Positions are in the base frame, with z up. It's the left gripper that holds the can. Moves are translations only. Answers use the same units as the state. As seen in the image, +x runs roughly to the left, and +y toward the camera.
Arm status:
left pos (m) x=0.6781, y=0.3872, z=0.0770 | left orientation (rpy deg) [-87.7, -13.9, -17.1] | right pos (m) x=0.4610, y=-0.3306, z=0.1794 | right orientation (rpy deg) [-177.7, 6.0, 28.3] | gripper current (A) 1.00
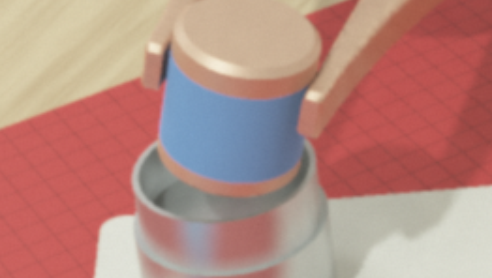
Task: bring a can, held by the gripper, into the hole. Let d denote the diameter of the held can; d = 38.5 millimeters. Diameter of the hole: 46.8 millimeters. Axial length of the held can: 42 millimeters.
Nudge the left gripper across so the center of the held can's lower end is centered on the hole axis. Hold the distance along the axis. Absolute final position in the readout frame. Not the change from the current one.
x=0.6801, y=0.3838, z=0.0770
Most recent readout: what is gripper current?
1.00 A
